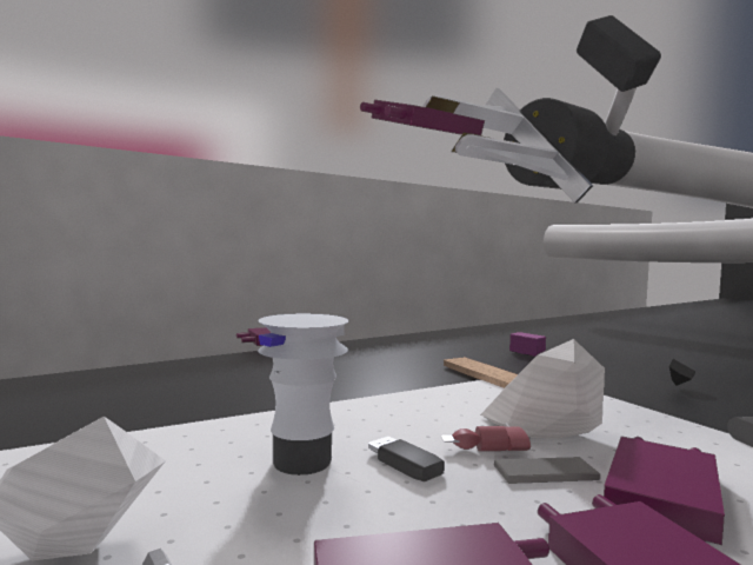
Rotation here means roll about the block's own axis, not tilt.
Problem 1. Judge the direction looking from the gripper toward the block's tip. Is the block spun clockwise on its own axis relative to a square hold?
yes
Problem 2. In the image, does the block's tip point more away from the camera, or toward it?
toward
